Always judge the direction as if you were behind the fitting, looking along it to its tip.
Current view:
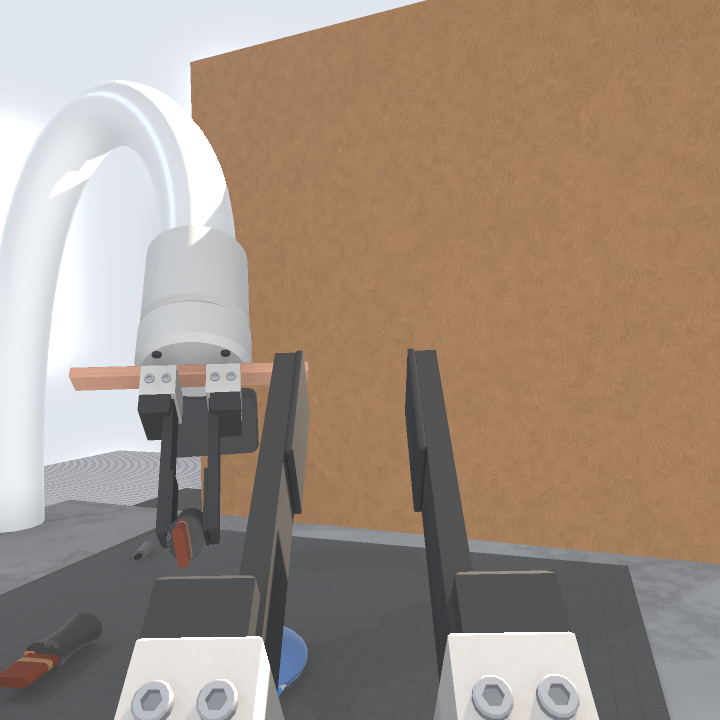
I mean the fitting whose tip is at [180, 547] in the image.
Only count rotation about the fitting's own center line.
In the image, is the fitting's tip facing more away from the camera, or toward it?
Toward
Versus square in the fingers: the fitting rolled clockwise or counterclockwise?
Clockwise
